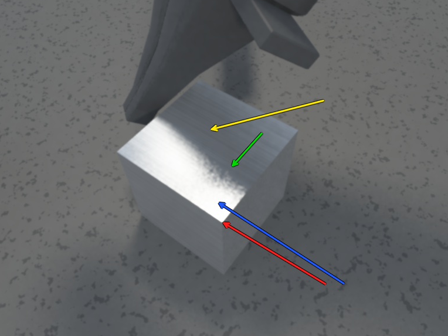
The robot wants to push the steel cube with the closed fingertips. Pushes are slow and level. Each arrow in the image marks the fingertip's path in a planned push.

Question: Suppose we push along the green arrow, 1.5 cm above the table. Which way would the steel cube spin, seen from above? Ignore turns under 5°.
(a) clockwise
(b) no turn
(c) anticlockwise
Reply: b
